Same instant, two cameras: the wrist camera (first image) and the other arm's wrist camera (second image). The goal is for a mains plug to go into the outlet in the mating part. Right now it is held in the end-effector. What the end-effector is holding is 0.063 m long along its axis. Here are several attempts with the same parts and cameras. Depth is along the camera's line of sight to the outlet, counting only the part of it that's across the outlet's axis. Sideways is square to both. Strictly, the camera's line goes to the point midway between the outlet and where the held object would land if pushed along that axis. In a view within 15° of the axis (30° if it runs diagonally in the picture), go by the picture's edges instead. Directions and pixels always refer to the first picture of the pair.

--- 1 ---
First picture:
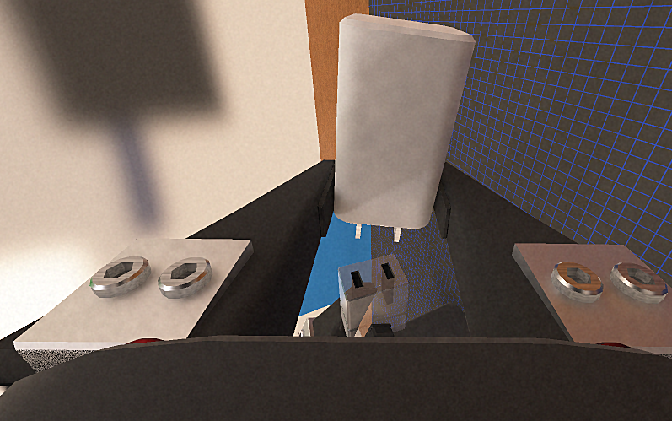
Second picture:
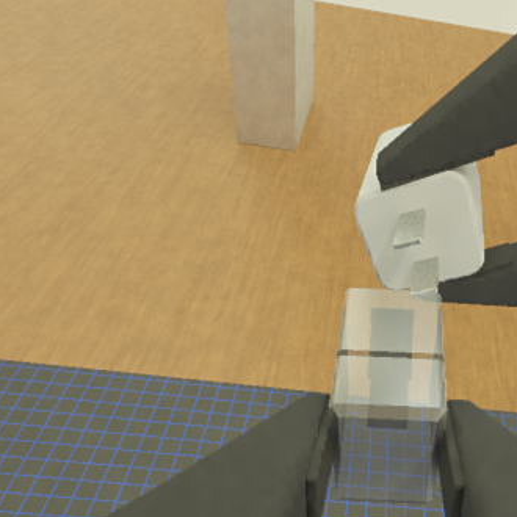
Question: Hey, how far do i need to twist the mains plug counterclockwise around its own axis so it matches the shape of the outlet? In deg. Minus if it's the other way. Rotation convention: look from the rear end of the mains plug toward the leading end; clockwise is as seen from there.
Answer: 20
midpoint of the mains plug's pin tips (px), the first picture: (377, 234)
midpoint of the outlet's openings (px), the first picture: (372, 274)
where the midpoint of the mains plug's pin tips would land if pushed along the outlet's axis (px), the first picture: (376, 284)
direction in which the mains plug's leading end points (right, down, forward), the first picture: [-0.12, 0.85, 0.51]

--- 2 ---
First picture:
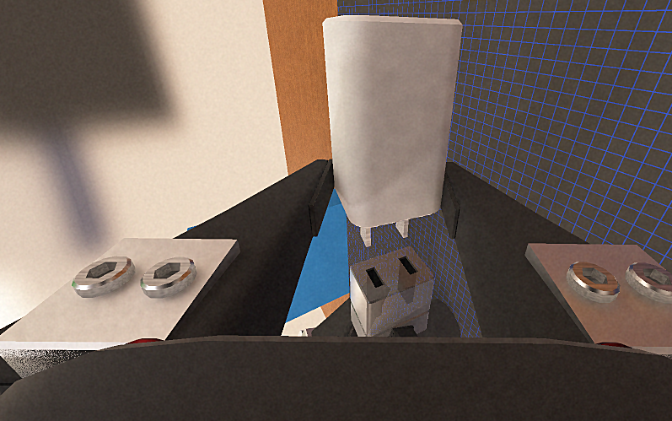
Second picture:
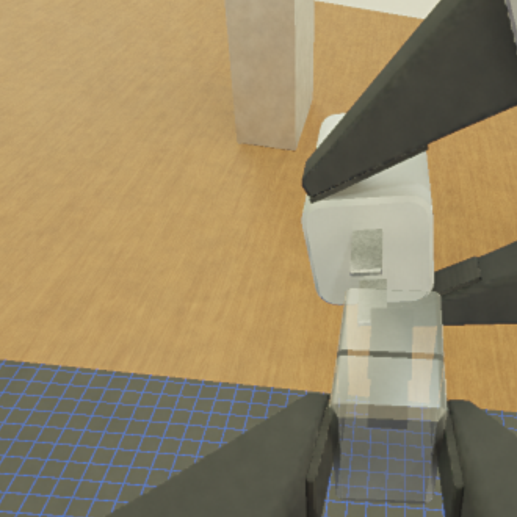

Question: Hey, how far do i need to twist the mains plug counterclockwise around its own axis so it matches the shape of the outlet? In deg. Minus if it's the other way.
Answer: 6
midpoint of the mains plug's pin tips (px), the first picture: (383, 236)
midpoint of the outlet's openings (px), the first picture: (392, 270)
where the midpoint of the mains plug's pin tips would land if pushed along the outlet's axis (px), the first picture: (382, 262)
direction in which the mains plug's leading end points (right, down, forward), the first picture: [-0.02, 0.90, 0.45]

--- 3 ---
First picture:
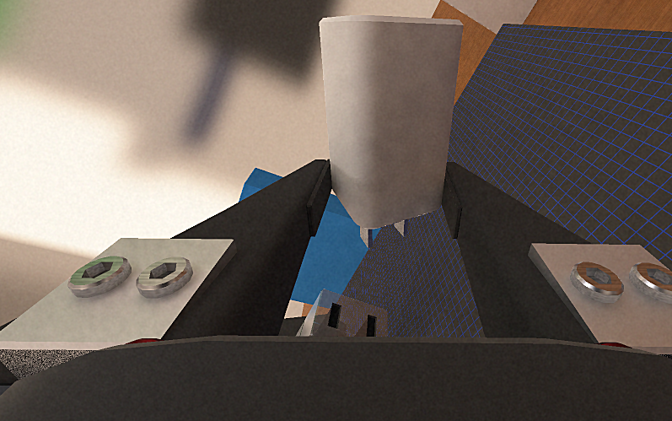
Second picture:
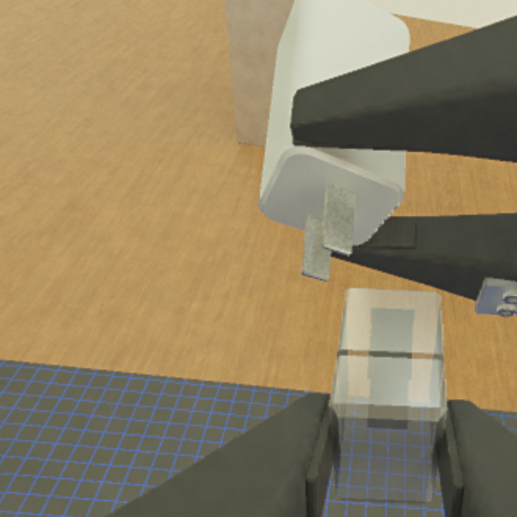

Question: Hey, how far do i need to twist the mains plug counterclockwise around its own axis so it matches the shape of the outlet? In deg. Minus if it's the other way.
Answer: -27
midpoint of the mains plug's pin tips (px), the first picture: (383, 236)
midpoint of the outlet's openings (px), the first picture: (353, 321)
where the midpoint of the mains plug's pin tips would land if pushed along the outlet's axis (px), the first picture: (355, 282)
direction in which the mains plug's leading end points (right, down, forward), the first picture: [-0.02, 0.90, 0.45]

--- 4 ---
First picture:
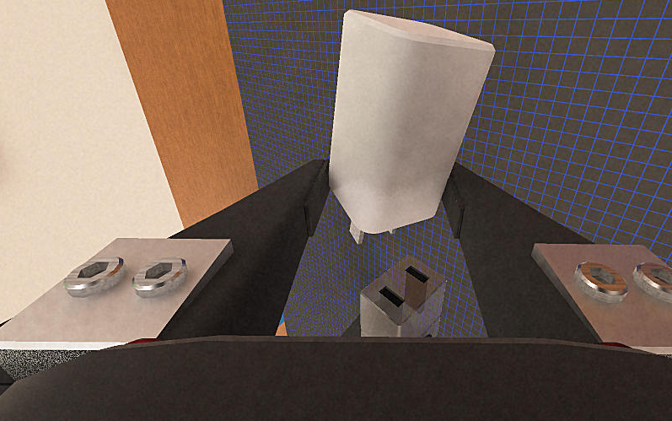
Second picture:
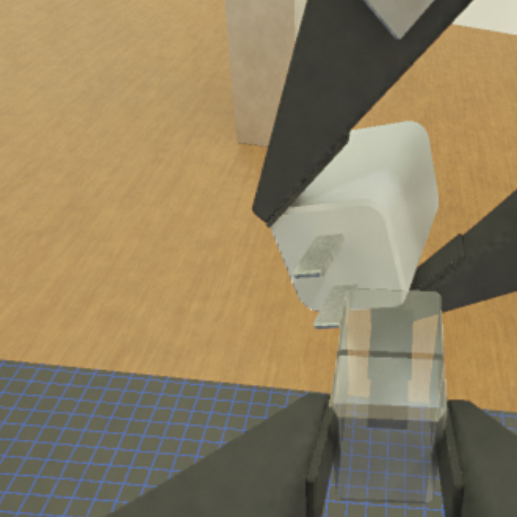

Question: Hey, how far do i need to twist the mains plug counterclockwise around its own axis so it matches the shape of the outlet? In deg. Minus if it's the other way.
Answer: 15
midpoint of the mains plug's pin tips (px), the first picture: (372, 232)
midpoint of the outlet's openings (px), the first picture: (405, 284)
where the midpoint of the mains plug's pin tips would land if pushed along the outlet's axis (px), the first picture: (371, 259)
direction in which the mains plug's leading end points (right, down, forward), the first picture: [-0.19, 0.83, 0.53]
